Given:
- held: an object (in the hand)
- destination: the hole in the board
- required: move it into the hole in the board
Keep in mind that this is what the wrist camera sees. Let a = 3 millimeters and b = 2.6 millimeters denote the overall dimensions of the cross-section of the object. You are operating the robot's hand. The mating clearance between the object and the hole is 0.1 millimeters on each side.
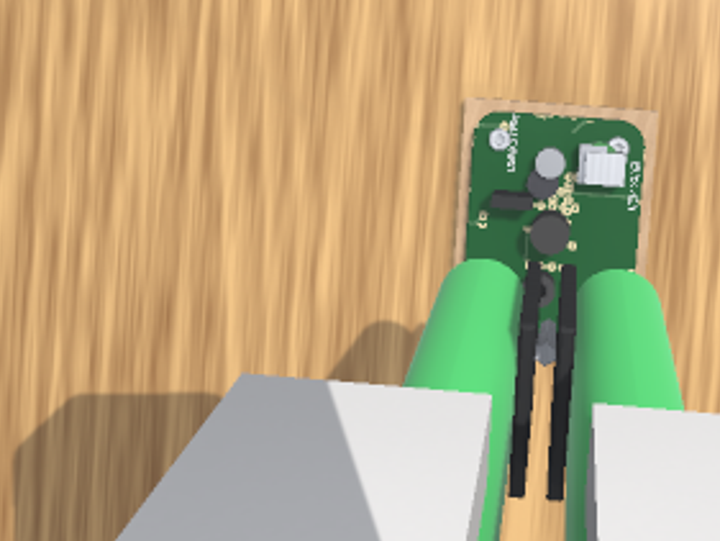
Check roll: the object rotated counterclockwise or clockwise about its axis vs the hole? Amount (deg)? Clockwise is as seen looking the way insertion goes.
Can't tell exactly from this view: probably between 19 degrees clockwise and 21 degrees counterclockwise. A closer look or another angle would help.
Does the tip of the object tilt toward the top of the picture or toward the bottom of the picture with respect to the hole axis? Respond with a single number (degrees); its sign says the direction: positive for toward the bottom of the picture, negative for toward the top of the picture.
12
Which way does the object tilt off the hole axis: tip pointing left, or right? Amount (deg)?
0 degrees
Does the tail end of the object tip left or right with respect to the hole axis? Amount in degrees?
0 degrees
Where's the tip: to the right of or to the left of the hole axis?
right
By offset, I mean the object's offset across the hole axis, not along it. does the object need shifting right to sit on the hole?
no
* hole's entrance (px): [538, 291]
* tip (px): [548, 327]
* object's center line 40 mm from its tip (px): [545, 352]
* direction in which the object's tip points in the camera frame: [0.04, 0.15, 0.99]
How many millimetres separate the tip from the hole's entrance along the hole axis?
Can't tell exactly when looking along the axis: probably 11 to 31 mm. A side view would help.
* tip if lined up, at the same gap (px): [534, 325]
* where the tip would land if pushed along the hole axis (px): [551, 293]
